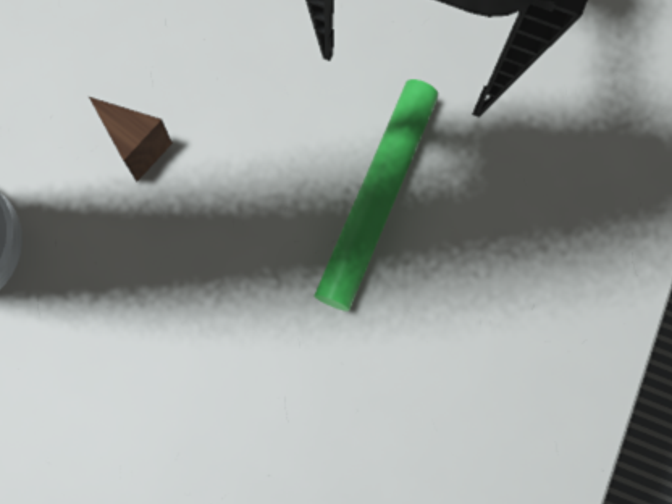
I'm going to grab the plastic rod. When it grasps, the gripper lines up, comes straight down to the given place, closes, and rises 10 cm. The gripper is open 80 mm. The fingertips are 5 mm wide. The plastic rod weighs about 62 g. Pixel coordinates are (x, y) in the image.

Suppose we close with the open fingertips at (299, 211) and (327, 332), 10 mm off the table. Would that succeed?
No.
